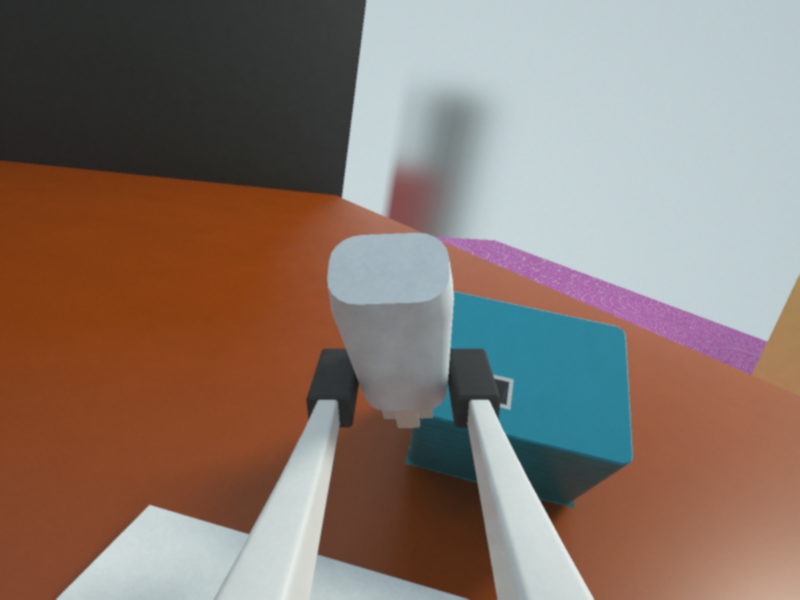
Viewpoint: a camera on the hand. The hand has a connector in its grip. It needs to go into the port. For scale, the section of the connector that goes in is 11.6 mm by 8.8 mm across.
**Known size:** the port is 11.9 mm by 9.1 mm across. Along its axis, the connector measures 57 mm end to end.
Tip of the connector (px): [408, 405]
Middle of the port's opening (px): [486, 388]
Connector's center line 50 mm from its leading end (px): [392, 294]
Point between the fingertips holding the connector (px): [403, 361]
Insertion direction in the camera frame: [-0.03, 0.59, 0.81]
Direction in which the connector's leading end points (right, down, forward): [0.06, 0.52, 0.85]
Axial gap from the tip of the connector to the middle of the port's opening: 8.2 mm
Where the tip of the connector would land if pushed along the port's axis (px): [407, 418]
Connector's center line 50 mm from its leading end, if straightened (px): [422, 272]
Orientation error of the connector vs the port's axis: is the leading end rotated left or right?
Right
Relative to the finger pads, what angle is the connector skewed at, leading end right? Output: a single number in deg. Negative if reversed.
3
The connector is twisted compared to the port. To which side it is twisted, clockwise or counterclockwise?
Counterclockwise
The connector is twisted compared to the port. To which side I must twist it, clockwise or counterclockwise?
Clockwise
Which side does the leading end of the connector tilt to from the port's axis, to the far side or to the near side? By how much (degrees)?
Far side, 6 degrees
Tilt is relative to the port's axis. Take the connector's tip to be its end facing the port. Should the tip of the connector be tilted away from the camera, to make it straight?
No
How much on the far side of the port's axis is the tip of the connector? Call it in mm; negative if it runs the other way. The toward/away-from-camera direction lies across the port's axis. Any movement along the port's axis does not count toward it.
-14.8
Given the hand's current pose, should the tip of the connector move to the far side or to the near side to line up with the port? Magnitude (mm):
Far side, 14.8 mm
